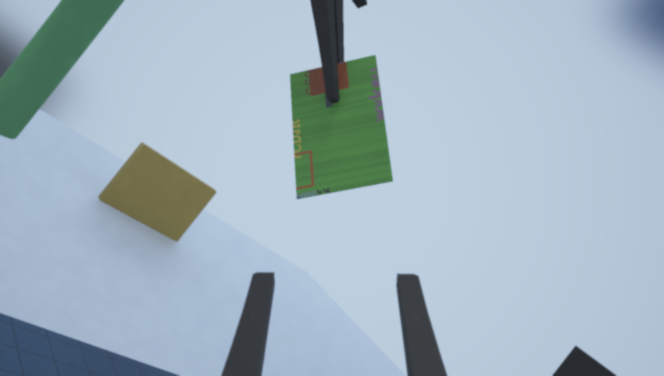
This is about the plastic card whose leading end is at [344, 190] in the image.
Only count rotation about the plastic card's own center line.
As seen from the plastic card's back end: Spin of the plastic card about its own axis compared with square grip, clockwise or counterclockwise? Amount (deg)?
Counterclockwise, 13°
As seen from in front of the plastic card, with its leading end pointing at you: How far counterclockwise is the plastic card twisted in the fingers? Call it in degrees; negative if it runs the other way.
-13
